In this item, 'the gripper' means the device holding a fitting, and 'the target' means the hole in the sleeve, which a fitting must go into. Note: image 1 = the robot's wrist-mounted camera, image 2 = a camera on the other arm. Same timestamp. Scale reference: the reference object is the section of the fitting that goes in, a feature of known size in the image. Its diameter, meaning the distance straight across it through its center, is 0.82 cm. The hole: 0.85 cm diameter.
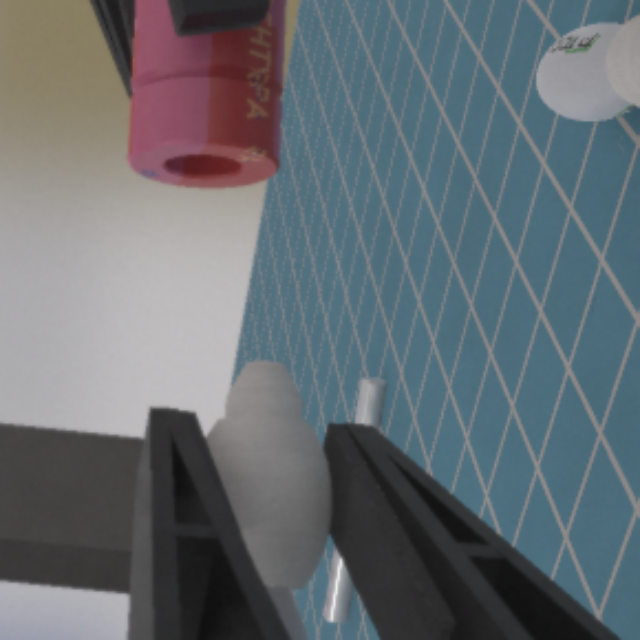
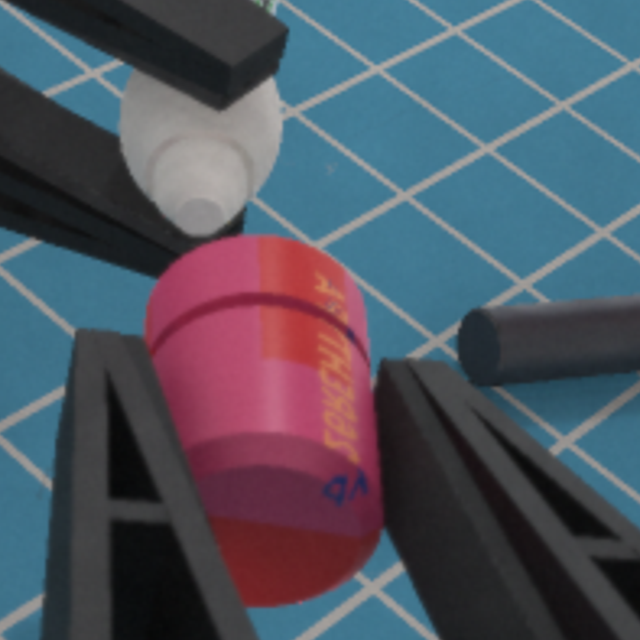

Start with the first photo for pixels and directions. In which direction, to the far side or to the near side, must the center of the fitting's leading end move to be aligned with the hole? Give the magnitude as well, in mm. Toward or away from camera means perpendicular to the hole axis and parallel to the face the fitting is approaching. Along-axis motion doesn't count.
far side, 1 mm
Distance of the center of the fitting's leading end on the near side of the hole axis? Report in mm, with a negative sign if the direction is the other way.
1
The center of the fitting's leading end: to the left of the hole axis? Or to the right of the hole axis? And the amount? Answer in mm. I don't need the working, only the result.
right, 8 mm
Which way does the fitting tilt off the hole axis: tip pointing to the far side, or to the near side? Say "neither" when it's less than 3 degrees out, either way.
neither
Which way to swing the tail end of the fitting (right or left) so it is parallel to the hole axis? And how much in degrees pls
0 degrees
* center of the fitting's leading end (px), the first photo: (265, 364)
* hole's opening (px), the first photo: (203, 167)
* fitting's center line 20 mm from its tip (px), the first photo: (258, 551)
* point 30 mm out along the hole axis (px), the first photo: (190, 435)
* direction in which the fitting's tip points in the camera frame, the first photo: [0.06, -0.98, 0.16]
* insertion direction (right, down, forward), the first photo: [0.06, -0.98, 0.16]
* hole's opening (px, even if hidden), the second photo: (254, 319)
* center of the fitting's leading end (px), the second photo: (199, 217)
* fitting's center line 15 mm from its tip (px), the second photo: (200, 121)
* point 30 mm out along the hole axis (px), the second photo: (249, 104)
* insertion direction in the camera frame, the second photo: [-0.08, 0.62, -0.78]
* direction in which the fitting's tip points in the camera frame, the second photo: [-0.08, 0.62, -0.78]
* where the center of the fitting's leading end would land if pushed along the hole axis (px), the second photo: (199, 382)
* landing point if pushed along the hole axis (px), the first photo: (273, 166)
